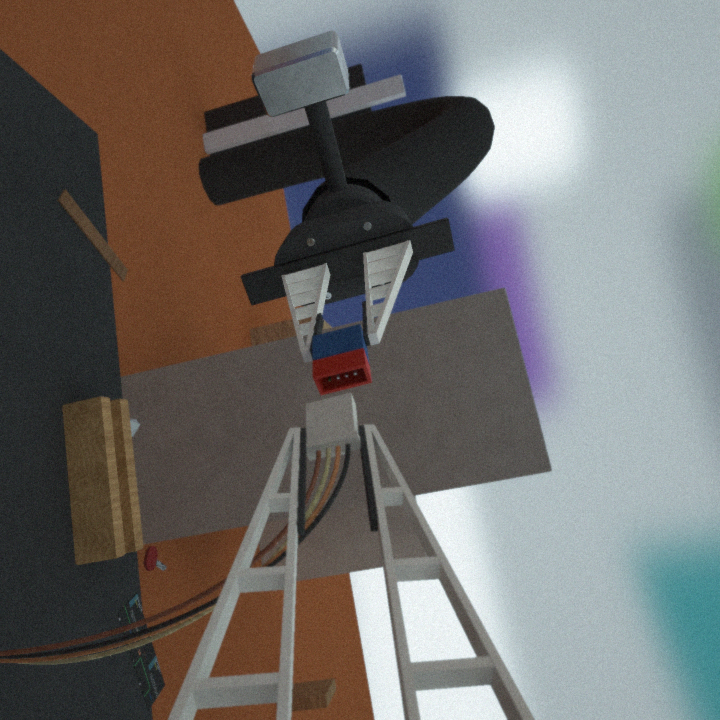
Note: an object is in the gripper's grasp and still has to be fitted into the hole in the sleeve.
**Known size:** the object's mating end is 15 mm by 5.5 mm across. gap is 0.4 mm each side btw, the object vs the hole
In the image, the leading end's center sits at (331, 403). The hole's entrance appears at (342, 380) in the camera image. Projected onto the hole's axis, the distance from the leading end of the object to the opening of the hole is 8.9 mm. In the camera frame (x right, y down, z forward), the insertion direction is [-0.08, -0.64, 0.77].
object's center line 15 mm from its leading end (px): (332, 438)
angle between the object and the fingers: 12°
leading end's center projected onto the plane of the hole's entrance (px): (330, 384)

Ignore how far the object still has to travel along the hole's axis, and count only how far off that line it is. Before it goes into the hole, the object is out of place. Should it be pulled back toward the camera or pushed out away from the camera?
Pulled back

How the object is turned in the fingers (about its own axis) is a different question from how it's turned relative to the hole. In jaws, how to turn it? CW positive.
+16°

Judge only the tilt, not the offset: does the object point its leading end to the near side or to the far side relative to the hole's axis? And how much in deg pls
0°

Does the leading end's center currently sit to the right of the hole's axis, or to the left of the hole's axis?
left

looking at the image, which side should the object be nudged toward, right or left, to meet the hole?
right

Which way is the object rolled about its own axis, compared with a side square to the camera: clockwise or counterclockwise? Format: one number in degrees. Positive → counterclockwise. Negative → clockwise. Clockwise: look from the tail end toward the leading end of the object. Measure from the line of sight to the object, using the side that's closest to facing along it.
15
